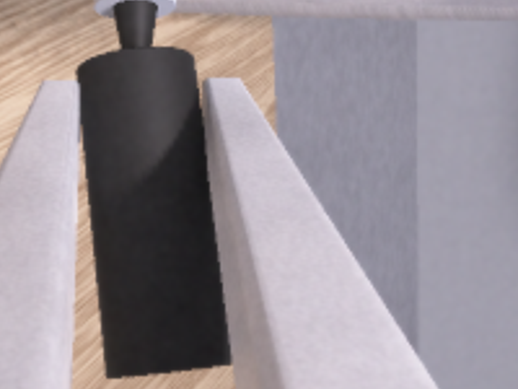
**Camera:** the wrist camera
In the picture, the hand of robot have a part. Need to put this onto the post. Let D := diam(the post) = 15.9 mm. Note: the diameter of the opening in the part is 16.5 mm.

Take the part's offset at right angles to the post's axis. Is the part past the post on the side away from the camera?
No

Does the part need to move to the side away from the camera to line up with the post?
Yes

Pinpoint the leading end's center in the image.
[135, 64]

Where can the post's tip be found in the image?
[136, 58]

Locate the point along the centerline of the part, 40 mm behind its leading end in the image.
[164, 312]

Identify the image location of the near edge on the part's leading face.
[134, 46]

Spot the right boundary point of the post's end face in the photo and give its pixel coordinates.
[150, 58]

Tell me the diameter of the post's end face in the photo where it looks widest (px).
28 px

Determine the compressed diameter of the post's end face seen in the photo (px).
8 px

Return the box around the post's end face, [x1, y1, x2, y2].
[122, 54, 150, 62]

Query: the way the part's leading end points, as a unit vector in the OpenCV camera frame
[-0.11, -0.95, 0.31]

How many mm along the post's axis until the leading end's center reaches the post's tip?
2.6 mm

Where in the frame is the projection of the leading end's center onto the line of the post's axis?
[136, 73]

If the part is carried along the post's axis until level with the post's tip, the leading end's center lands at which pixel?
[134, 49]
